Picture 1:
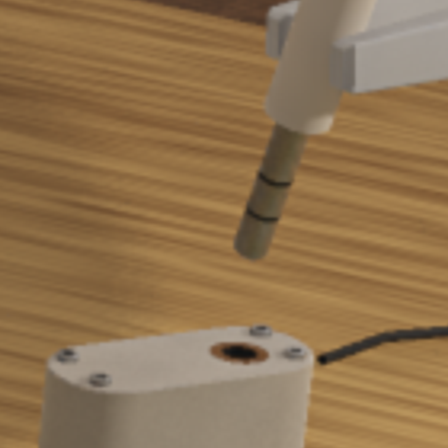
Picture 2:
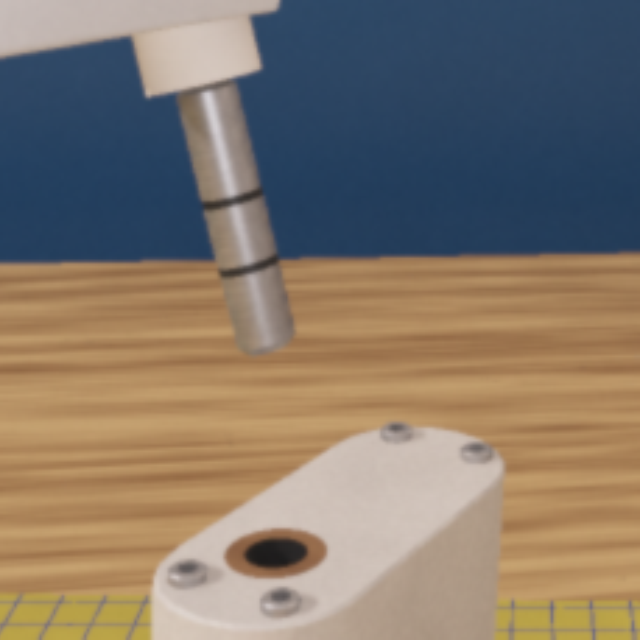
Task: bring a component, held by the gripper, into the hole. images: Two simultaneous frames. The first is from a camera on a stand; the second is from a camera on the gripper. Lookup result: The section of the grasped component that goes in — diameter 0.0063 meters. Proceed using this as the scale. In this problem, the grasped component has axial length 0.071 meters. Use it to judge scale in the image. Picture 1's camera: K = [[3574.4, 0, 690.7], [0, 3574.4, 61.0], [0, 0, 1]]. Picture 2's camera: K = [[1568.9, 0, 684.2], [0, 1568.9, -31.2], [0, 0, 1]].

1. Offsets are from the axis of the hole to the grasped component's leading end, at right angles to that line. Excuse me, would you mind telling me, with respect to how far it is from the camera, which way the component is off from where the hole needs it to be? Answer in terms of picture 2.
Too far from the camera

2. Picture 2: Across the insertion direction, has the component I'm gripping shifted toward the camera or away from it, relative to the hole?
It has shifted away from the camera.

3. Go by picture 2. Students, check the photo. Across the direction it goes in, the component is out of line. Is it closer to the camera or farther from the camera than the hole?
Farther

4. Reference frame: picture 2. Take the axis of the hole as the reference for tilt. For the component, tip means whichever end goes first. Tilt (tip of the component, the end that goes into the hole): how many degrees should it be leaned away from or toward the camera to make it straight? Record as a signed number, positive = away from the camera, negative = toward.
9°

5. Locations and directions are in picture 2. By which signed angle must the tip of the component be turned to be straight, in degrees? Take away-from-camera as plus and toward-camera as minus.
+9°

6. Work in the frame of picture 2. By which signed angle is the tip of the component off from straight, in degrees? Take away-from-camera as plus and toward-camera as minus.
-9°

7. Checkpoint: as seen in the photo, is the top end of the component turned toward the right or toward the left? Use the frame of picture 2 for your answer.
left

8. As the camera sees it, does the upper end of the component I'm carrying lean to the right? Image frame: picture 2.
No

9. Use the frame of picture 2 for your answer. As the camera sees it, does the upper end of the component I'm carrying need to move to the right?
Yes

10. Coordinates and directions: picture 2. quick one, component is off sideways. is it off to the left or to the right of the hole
to the left
